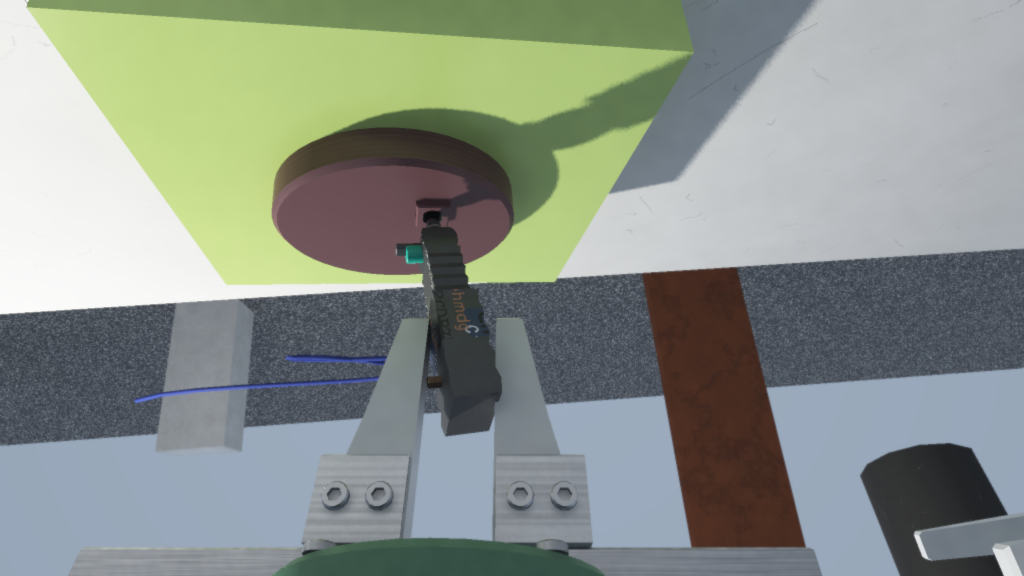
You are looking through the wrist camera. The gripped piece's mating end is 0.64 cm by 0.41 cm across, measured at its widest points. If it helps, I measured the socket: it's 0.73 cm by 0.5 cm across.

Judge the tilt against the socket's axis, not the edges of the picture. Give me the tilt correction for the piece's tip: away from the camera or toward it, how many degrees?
Toward the camera, 18.0°
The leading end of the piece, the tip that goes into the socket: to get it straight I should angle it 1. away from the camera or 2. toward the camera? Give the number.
2
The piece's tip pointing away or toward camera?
away
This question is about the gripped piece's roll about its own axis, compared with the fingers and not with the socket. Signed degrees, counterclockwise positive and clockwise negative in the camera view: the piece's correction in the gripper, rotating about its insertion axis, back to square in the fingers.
10.9°
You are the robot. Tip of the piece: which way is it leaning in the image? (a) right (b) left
b
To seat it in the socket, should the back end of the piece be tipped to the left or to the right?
left
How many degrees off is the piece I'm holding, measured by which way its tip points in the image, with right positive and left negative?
-7.0°
